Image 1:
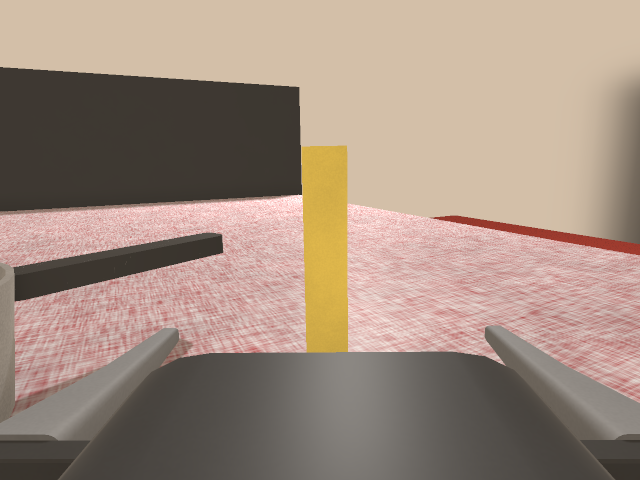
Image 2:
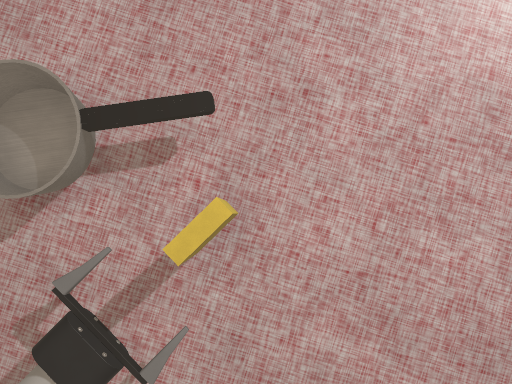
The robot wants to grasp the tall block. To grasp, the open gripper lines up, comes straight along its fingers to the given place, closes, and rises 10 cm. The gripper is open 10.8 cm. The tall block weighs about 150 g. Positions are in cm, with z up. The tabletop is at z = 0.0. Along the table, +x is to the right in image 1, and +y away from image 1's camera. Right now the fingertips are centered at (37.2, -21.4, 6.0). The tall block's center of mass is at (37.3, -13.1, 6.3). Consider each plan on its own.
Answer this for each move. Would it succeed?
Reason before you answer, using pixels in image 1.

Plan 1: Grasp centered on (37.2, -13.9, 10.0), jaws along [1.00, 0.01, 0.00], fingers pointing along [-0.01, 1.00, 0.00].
Open fingertips: (220, 201) and (429, 197)
Their height above the table: 10.0 cm
Way in: clear.
The fingers overlap it by 2.5 cm from their tips.
Width at the pads: 2.0 cm
Once gripped, the pads press on it head-on.
Weight: about 150 g
Center of mass: (327, 264)
The pads can hold that.
Answer: Yes.

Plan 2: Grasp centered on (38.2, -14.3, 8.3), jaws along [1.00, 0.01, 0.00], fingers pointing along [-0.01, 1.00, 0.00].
Open fingertips: (241, 235) and (450, 231)
Their height above the table: 8.3 cm
Way in: clear.
The fingers overlap it by 2.1 cm from their tips.
Width at the pads: 2.0 cm
Once gripped, the pads press on it about 5° from head-on.
Weight: about 150 g
Center of mass: (327, 264)
The pads can hold that.
Answer: Yes.

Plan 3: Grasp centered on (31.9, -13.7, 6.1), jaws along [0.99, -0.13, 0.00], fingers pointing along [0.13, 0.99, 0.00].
Open fingertips: (136, 271) and (328, 274)
Their height above the table: 6.1 cm
Way in: a finger hits the tall block at (323, 283).
Answer: No.

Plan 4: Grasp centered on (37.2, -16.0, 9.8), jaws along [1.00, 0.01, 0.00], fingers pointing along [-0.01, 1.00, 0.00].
Open fingertips: (209, 210) and (440, 206)
Their height above the table: 9.8 cm
Way in: clear.
The fingers overlap it by 0.4 cm from their tips.
Width at the pads: 2.0 cm
Once gripped, the pads press on it head-on.
Weight: about 150 g
Center of mass: (327, 264)
The pads can hold that.
Answer: Yes.

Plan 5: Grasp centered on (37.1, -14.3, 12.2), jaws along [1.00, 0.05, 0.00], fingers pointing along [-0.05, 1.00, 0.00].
Open fingertips: (213, 156) and (431, 153)
Their height above the table: 12.2 cm
Way in: clear.
The fingers overlap it by 2.1 cm from their tips.
Width at the pads: 2.1 cm
Once gripped, the pads press on it head-on.
Weight: about 150 g
Center of mass: (327, 264)
The pads can hold that.
Answer: Yes.
